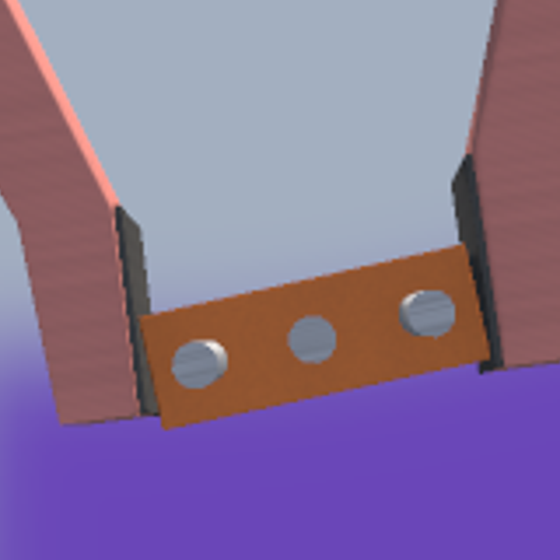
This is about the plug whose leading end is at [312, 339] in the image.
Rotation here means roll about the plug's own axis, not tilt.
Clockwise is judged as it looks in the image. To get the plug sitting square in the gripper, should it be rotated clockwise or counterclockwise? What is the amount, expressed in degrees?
4.9° clockwise
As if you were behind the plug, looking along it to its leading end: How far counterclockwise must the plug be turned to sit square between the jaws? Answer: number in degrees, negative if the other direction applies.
4.9
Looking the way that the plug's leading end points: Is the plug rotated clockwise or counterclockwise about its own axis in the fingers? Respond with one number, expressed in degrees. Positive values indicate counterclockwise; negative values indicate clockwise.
-4.9
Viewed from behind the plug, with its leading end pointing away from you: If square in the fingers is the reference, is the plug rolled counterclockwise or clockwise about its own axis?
Clockwise
